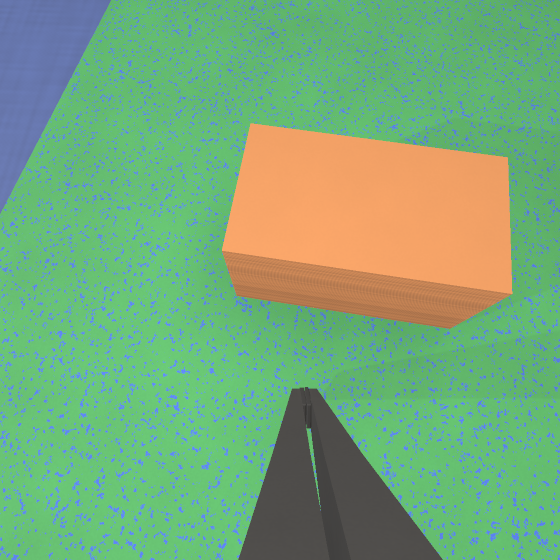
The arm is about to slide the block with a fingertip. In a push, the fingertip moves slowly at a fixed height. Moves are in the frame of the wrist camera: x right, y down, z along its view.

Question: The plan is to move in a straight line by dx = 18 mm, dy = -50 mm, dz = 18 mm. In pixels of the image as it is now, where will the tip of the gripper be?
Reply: (342, 273)

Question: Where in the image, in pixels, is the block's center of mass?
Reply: (357, 234)

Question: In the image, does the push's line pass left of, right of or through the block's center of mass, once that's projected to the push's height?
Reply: Through it

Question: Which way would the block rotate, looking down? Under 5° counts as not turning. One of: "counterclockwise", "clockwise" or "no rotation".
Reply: no rotation

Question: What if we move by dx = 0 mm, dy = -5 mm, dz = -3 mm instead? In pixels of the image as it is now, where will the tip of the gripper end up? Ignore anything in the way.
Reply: (304, 388)

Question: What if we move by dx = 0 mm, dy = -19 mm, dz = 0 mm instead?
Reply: (304, 351)
